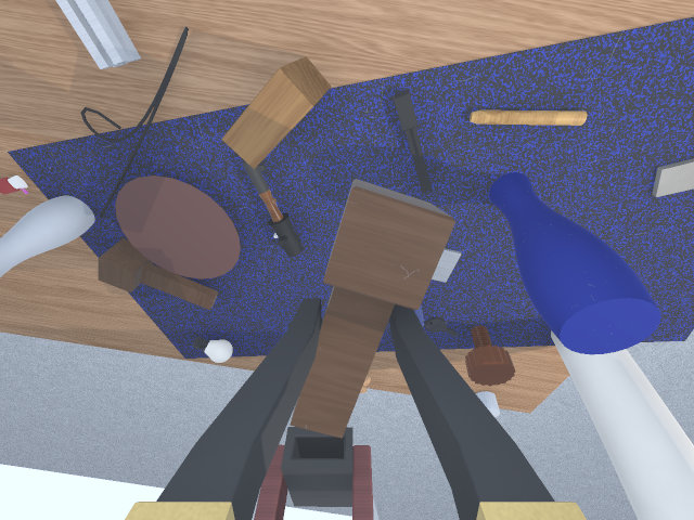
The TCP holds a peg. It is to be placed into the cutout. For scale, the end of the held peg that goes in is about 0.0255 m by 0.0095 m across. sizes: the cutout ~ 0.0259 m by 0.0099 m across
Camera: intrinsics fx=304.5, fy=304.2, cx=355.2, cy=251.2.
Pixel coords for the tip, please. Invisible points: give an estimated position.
(316, 425)
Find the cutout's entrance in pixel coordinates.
(318, 446)
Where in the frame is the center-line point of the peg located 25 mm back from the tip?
(331, 385)
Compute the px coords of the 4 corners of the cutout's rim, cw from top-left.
(295, 436), (344, 436), (343, 457), (292, 457)
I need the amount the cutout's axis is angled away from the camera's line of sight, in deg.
21.5
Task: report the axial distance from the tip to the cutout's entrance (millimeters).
18.7
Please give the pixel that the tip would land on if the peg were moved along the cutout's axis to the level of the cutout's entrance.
(319, 441)
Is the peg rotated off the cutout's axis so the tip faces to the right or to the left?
left
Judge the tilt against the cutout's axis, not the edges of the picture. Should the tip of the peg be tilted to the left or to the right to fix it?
The tip should be tilted to the right.
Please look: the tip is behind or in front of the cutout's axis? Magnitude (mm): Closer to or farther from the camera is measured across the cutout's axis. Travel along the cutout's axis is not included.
2.2 mm behind
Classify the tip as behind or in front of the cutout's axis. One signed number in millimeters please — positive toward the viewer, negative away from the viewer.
-2.2
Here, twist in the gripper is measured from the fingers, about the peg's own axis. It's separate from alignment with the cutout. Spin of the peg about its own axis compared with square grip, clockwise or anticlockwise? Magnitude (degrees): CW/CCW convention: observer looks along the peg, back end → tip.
0.4 degrees clockwise
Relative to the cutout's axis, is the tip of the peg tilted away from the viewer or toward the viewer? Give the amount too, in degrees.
14.1 degrees toward
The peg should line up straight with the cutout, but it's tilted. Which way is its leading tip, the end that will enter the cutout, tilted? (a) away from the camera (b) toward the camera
b
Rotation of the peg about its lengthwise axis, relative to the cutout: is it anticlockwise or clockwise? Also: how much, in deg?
3.4 degrees clockwise
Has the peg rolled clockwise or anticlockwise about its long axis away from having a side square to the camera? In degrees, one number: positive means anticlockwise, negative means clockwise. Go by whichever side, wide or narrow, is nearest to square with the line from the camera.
+9.3
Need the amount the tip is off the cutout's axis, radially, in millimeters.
2.3
